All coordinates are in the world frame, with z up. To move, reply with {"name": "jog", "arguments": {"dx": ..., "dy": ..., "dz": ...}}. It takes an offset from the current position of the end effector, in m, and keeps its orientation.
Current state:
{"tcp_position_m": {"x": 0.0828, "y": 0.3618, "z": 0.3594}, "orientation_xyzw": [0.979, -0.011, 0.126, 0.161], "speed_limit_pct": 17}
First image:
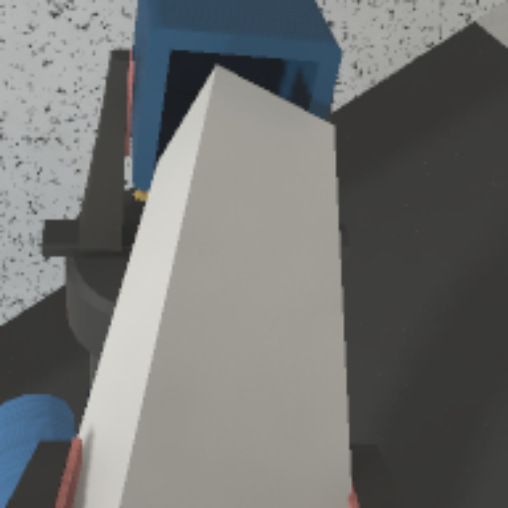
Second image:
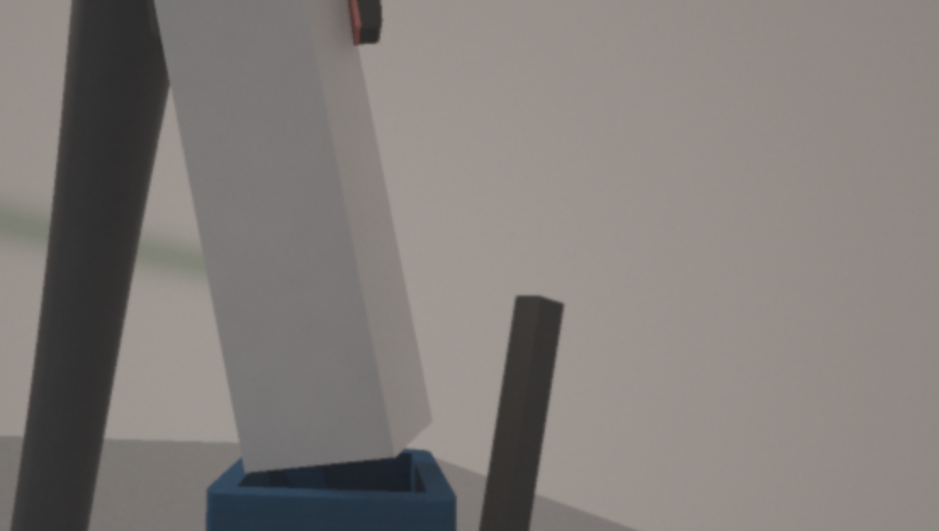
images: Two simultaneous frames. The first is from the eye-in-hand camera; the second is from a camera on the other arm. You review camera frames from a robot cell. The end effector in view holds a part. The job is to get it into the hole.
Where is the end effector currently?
{"x": 0.0828, "y": 0.3618, "z": 0.3594}
